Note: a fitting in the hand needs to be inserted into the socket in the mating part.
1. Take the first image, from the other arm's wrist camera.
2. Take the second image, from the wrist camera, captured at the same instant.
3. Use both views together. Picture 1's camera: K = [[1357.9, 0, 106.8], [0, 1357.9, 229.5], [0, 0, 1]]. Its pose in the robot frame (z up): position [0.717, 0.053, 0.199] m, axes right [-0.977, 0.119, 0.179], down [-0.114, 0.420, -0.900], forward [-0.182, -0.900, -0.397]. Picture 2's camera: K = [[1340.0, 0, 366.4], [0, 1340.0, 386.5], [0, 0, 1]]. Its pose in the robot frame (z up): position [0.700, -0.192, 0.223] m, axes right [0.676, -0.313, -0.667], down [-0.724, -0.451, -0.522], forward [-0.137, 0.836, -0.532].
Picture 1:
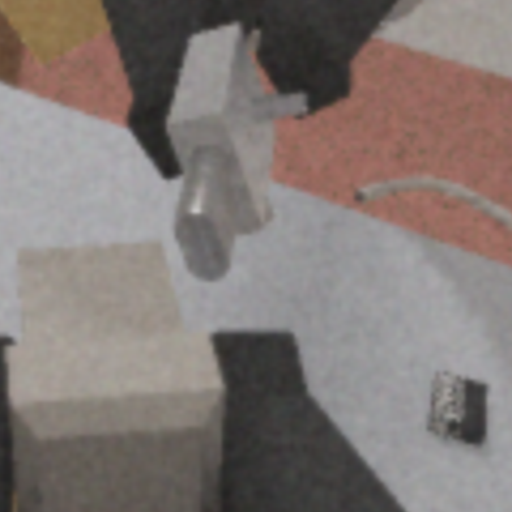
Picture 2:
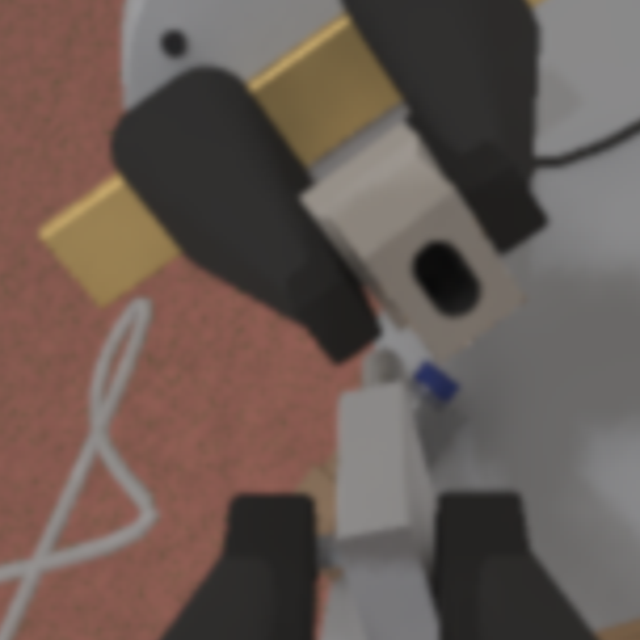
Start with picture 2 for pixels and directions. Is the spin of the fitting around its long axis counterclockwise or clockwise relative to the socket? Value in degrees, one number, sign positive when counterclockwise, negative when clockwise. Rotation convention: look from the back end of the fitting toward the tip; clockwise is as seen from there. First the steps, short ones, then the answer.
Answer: Across its tip, its midline runs from (367, 385) to (406, 377)
Matched to the socket, that would run from (370, 390) to (404, 372)
So it's rolled about 19° clockwise
So: -19
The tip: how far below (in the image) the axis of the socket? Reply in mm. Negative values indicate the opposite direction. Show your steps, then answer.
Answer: Tip at (387, 381), socket at (446, 279)
Gap along the axis ≈ 11.8 mm
Pushed straight in, it lands at (361, 342)
Its miss has a component of 55.1 px down in the image
Scale that way ≈ 8.03 px/mm
Offset = 55.1 / 8.03 = 6.9 mm
So: 6.9
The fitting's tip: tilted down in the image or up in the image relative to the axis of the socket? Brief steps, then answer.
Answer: Tip at (387, 381)
30 mm back along its center line: (392, 552)
If it were straight, that would be at (472, 512)
The difference has a component of 36.1 px down in the image
At about 9.72 px/mm, that's 36.1 / 9.72 = 3.7 mm
Its back end leans asin(3.7 / 30) = 7° that way, so its tip points up in the image
So: up
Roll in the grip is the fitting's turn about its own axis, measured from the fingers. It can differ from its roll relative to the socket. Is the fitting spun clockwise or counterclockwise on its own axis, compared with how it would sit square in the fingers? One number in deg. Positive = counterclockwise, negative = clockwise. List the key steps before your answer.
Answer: Across its tip, its midline runs from (367, 385) to (406, 377)
Square in the fingers, that would run from (367, 381) to (407, 381)
So it's rolled about 13° counterclockwise
So: 13
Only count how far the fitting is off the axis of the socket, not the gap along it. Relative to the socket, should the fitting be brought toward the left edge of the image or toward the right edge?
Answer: It should be brought toward the right edge.
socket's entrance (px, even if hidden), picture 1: (91, 322)
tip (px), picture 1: (201, 247)
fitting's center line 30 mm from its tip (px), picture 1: (228, 111)
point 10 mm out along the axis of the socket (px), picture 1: (82, 265)
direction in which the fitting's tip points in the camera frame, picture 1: [-0.17, 0.54, -0.83]
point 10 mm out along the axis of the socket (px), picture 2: (473, 308)
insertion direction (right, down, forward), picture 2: [-0.24, -0.39, 0.89]
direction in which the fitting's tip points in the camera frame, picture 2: [0.00, -0.51, 0.86]
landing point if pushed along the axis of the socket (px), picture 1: (221, 313)
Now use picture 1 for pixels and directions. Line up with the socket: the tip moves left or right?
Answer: left
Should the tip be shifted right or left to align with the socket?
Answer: left
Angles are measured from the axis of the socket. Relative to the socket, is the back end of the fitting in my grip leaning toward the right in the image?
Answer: Yes
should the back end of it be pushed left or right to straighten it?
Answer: left
